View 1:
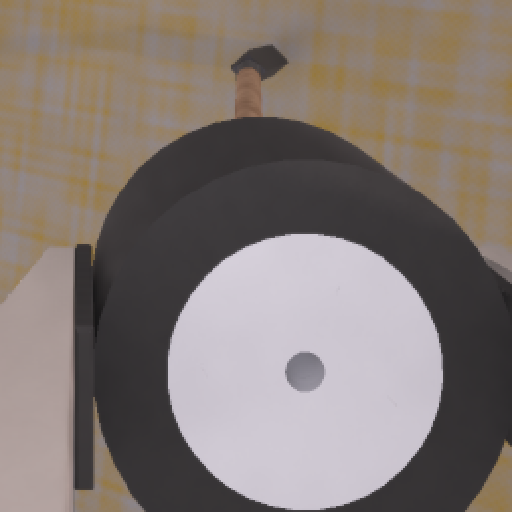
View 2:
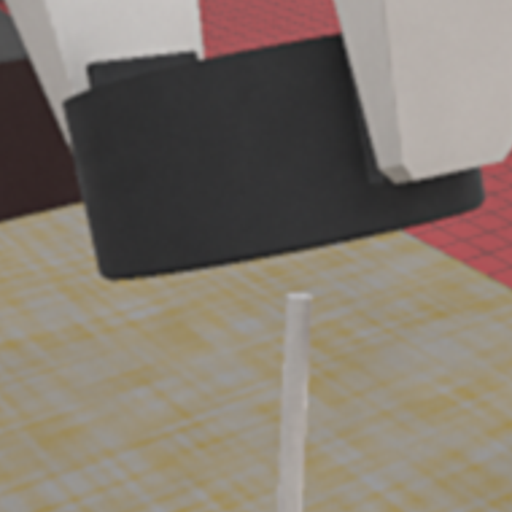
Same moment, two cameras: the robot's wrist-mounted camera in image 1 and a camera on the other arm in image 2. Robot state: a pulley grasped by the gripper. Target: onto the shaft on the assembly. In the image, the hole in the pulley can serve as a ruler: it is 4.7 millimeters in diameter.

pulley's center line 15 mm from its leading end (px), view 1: (288, 339)

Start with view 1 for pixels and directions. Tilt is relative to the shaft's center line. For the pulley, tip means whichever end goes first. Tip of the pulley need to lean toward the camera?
Yes
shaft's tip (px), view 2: (299, 296)
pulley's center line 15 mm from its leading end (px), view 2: (270, 123)

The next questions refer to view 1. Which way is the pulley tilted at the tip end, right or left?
Left

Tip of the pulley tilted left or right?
Left

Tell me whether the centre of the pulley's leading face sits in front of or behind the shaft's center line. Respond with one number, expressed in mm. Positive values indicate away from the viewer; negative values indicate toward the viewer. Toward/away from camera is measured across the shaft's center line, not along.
-0.1
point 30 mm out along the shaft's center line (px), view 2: (310, 52)
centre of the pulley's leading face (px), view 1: (259, 284)
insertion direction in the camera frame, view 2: [-0.05, 0.97, 0.25]
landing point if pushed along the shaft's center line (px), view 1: (258, 259)
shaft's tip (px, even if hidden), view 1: (248, 259)
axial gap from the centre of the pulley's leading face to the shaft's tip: 6.7 mm

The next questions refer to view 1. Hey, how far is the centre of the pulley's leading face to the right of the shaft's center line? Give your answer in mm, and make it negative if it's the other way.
1.6

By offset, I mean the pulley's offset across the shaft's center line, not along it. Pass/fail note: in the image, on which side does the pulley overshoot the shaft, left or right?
Right
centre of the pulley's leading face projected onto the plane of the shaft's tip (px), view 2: (290, 293)
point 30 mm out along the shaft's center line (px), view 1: (247, 398)
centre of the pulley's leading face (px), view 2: (293, 241)
